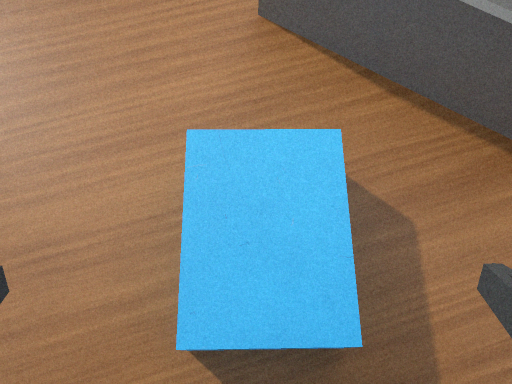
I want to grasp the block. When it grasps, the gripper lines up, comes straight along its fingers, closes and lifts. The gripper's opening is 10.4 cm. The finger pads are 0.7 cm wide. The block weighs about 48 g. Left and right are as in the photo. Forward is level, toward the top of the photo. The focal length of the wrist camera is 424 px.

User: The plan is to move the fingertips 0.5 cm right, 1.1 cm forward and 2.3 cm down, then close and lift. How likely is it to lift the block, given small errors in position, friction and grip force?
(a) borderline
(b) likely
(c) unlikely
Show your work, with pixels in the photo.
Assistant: Open fingertips: (76, 253) and (448, 252)
Their height above the table: 0.9 cm
Way in: clear.
The fingers overlap it by 2.1 cm from their tips.
Width at the pads: 4.2 cm
Once gripped, the pads press on it head-on.
Weight: about 48 g
Center of mass: (264, 239)
The pads can hold that.
Answer: b
